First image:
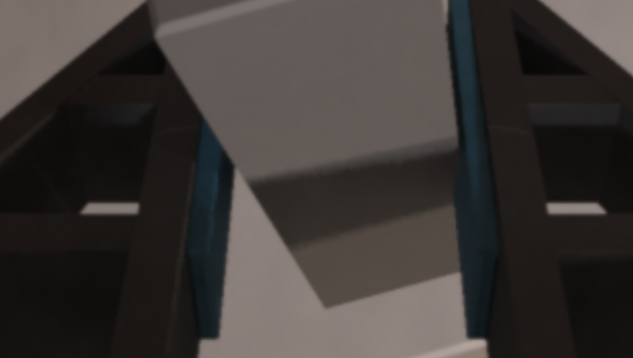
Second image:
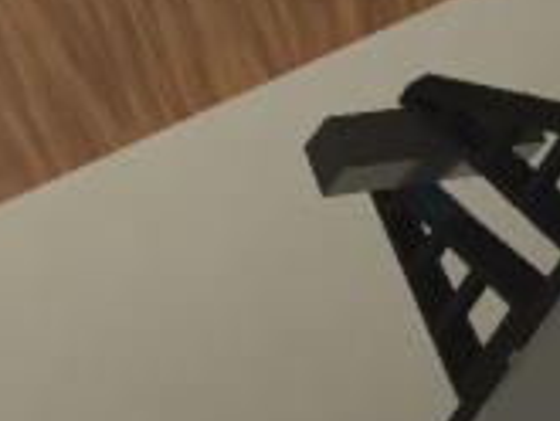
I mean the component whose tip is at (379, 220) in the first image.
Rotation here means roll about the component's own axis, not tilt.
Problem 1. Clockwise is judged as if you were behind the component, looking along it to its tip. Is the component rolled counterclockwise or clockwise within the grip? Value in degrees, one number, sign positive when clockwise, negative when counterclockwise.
-14
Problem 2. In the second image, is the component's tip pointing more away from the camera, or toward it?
Toward
